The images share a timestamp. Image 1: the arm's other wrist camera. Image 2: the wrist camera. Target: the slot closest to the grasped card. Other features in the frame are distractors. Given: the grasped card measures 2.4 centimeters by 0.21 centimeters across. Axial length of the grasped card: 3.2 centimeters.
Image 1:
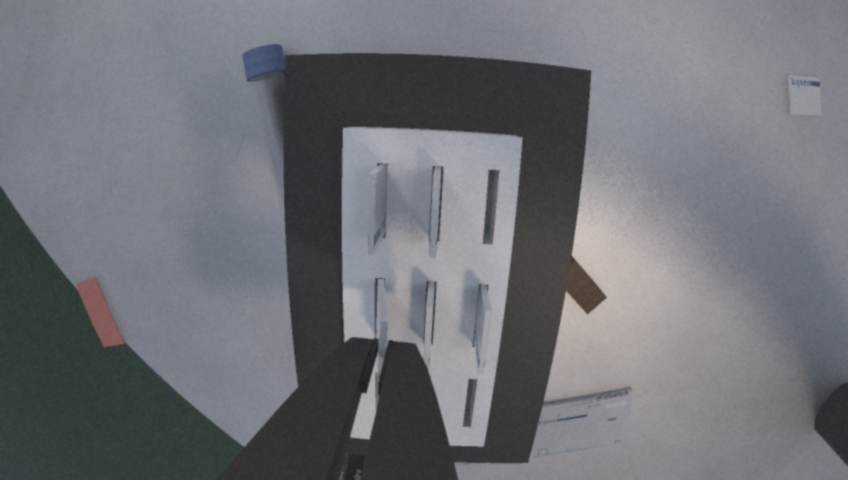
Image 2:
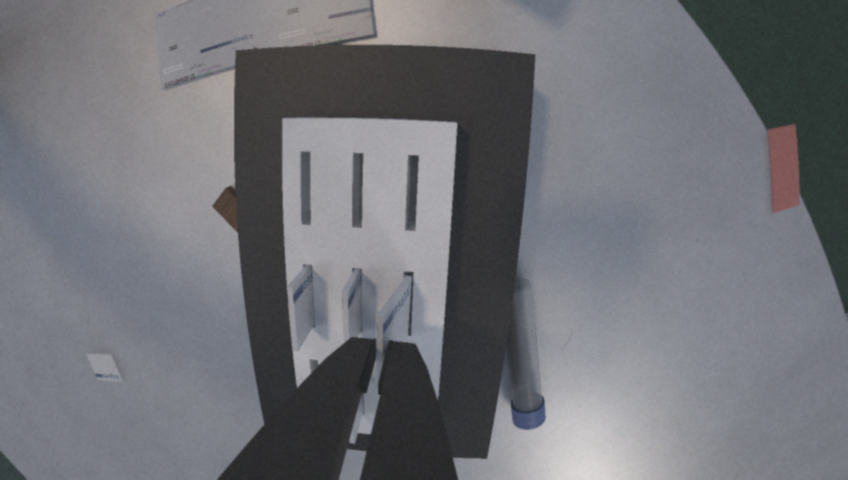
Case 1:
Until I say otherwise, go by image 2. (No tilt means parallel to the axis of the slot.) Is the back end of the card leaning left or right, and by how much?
Left, 9°

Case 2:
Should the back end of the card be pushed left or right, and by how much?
Right, 9°

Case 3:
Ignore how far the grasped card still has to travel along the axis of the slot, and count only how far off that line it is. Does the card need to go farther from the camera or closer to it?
Closer to the camera, by 1 mm.

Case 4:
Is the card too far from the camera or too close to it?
Too far from the camera, by 1 mm.

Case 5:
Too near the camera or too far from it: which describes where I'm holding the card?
Too far from it.
